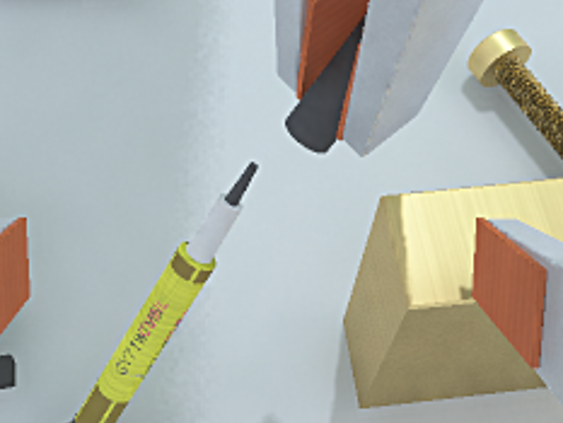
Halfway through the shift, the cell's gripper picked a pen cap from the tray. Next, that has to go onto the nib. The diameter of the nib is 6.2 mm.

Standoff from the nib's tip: 11.7 mm
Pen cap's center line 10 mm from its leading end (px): (335, 97)
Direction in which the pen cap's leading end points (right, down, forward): [-0.54, 0.71, 0.45]
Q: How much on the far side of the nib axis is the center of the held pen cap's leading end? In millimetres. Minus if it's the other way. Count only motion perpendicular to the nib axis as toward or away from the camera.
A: -1.8
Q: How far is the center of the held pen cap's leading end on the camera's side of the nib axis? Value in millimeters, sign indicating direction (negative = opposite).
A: 1.8
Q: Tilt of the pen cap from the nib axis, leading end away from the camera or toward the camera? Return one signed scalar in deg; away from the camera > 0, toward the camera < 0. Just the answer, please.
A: 2
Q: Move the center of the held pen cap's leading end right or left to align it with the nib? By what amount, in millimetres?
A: 5.7 mm left
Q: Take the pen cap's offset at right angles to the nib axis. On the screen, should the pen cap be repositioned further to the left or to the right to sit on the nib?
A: It should be repositioned further to the left.
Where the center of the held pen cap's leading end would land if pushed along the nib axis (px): (275, 182)
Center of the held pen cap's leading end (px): (305, 136)
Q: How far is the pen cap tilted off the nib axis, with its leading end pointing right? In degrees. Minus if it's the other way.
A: -5
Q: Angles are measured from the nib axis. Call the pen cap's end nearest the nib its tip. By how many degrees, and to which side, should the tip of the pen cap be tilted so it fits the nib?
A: 5° to the right
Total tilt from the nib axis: 5°
